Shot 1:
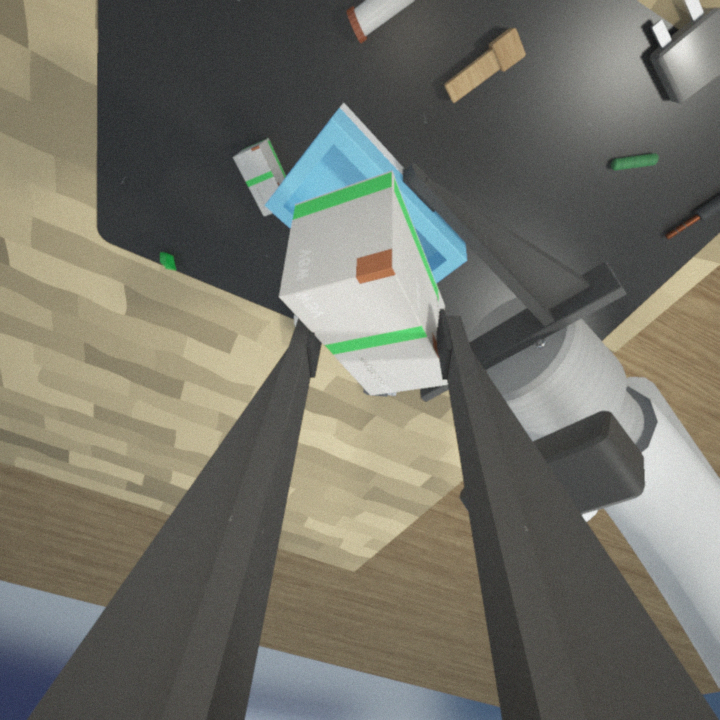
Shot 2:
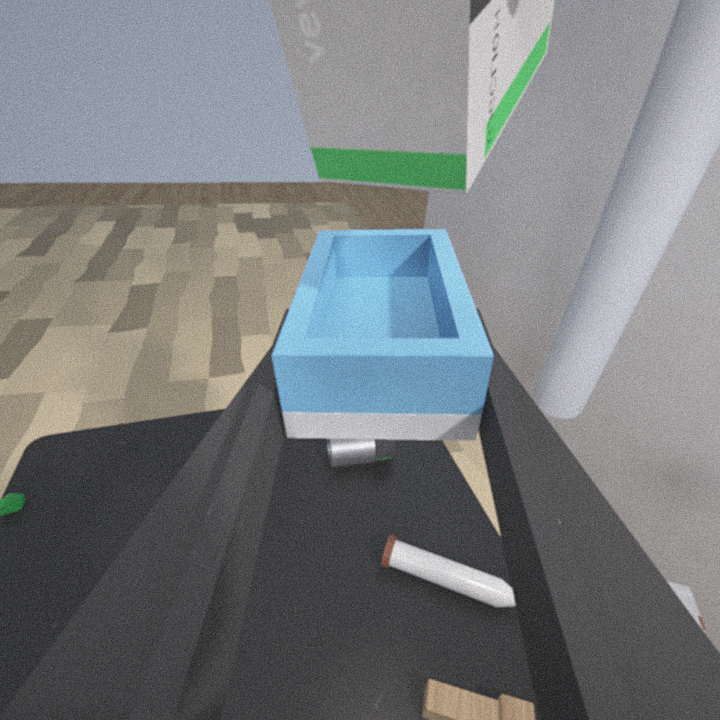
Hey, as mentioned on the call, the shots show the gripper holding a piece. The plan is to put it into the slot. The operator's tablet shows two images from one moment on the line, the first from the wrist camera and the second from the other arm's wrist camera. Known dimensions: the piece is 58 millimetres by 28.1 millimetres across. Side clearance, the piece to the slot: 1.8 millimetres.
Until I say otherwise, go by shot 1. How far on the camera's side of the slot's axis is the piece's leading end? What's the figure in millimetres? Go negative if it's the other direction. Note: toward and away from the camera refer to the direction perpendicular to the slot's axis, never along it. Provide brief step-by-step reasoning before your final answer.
Shot 1: leading end at (380, 260), slot at (366, 233)
Shot 2: leading end at (444, 111), slot at (381, 274)
Let g be the gap along the axis, d the offset away from shot 1's camera, and s the offset to the right in shot 1
s ≈ 7.1 mm
In shot 1 it looks 6.6 mm out along the axis: 0.45 g + 0.89 d - 0.04 s = 6.6
In shot 2 it looks 33.3 mm out along the axis: 0.91 g - 0.21 d - 0.35 s = 33.3
Solving: g = 36.8 mm, d = -10.9 mm
So: 10.9
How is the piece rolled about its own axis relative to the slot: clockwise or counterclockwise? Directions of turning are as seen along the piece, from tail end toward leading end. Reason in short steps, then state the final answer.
Across its leading end, its midline runs from (340, 271) to (423, 249)
Matched to the slot, that would run from (351, 282) to (412, 236)
So it's rolled about 26° clockwise
So: clockwise
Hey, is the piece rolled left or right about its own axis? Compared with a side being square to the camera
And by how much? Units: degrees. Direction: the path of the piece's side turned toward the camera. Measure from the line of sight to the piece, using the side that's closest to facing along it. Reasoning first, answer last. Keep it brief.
Across its leading end, its midline runs from (340, 271) to (423, 249)
Square to the camera, that would run from (336, 260) to (424, 261)
So it's rolled about 21° left
So: 21 degrees left
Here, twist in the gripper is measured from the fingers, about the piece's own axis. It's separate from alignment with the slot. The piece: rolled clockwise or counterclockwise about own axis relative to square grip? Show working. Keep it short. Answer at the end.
Across its leading end, its midline runs from (340, 271) to (423, 249)
Square in the fingers, that would run from (336, 260) to (424, 261)
So it's rolled about 21° counterclockwise
So: counterclockwise
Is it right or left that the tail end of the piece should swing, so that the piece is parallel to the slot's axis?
left
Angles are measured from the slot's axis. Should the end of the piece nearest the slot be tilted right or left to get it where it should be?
right
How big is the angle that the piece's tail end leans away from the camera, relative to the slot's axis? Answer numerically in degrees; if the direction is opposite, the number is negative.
16
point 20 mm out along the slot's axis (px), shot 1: (359, 258)
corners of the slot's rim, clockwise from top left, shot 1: (333, 143), (447, 260), (391, 303), (282, 206)
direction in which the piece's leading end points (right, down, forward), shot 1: [0.04, -0.87, 0.49]
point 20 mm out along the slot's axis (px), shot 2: (382, 196)
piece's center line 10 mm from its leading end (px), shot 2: (443, 54)
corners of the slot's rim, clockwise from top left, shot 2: (333, 235), (430, 234), (459, 338), (304, 337)
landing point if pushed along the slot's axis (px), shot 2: (430, 275)
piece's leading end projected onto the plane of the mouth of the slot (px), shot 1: (390, 213)
